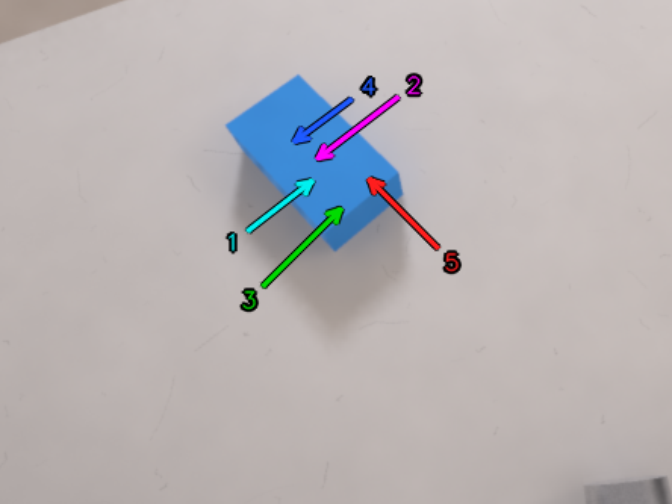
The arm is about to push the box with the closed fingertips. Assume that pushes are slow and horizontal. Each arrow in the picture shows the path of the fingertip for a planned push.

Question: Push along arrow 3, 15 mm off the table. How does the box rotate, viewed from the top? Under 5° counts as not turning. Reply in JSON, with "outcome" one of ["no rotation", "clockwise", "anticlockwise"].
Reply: {"outcome": "anticlockwise"}
